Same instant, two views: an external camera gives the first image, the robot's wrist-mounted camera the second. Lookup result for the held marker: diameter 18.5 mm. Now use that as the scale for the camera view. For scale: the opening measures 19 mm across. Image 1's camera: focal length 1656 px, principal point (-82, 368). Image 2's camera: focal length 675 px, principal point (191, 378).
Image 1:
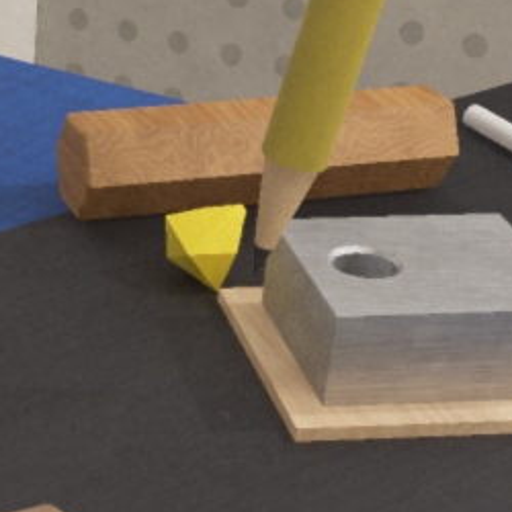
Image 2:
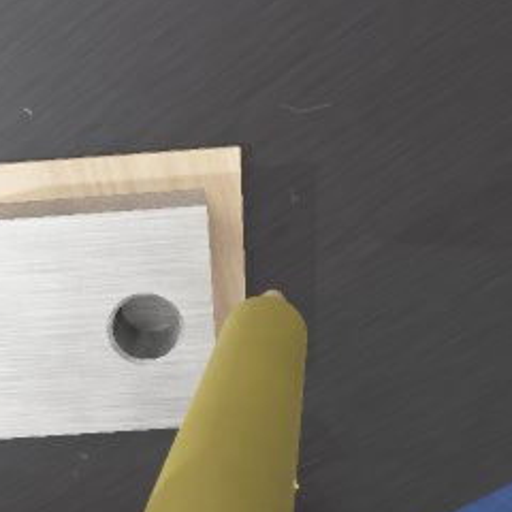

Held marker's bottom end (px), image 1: (255, 272)
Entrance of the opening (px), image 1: (365, 262)
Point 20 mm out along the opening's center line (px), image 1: (375, 199)
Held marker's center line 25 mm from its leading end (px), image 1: (281, 193)
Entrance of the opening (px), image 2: (145, 330)
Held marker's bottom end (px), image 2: (275, 290)
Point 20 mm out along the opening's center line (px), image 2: (141, 358)
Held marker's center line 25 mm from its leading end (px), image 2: (268, 320)
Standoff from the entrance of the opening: 0.0025 m
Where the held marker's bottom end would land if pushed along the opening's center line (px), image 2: (274, 287)
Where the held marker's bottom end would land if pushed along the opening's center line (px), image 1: (254, 280)
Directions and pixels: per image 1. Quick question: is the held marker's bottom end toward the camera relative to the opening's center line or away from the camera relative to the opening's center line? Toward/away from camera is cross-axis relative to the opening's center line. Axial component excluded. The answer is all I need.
Toward
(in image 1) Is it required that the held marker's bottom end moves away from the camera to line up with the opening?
Yes
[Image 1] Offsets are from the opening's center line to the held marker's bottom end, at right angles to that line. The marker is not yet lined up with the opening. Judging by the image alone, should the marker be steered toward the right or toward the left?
Toward the right
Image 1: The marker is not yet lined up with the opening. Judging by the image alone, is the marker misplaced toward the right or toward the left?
Toward the left
